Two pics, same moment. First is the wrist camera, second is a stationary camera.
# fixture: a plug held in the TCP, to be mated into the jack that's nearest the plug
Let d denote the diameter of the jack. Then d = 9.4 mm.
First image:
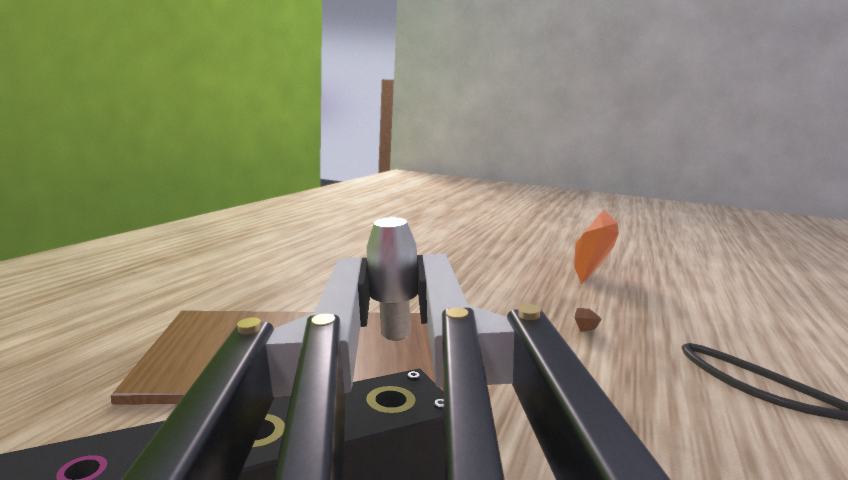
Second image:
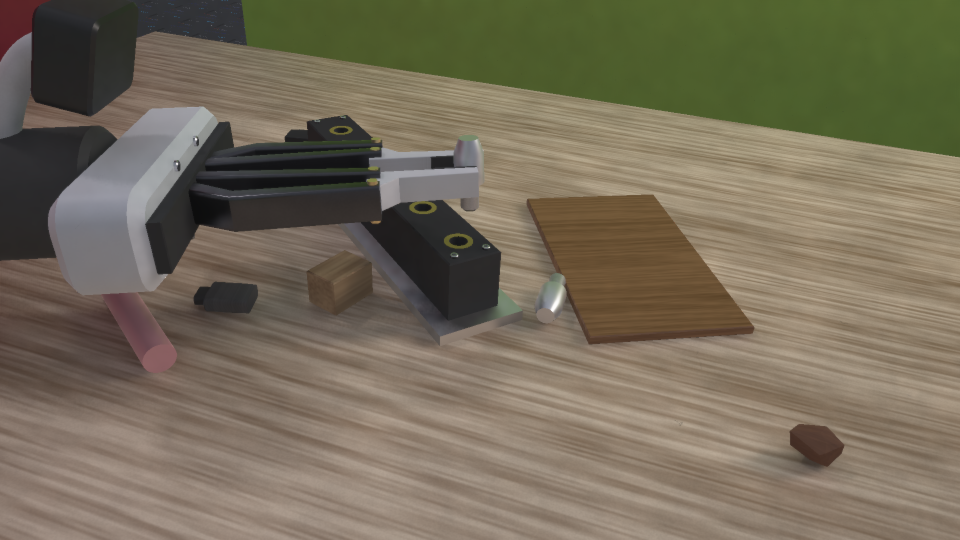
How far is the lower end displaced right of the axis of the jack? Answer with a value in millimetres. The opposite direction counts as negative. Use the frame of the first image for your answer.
0.6

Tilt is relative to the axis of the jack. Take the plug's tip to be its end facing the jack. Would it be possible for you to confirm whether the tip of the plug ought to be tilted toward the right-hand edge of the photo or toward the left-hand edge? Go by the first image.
It ought to be tilted toward the left-hand edge.

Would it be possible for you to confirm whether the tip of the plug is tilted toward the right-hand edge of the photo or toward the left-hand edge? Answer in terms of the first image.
It is tilted toward the right-hand edge.

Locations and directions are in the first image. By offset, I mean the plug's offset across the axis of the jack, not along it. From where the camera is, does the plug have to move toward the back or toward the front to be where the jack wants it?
front

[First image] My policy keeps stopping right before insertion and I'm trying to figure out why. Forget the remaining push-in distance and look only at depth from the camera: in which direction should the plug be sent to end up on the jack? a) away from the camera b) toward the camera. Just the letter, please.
b

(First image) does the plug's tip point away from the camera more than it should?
yes

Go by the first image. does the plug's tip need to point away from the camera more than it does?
no
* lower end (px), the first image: x=396, y=335
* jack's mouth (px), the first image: x=390, y=399
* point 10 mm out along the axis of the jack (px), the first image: x=392, y=368
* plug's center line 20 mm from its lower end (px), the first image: x=392, y=273
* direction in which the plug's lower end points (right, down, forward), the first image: [0.03, 0.95, 0.31]
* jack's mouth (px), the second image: x=458, y=241
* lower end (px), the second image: x=469, y=209
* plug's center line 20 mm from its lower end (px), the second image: x=469, y=169
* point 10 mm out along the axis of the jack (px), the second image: x=459, y=223
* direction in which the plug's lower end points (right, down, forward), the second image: [0.02, 0.88, 0.47]
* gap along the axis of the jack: 18.2 mm
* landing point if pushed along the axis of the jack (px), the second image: x=468, y=241
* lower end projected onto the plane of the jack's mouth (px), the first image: x=393, y=390
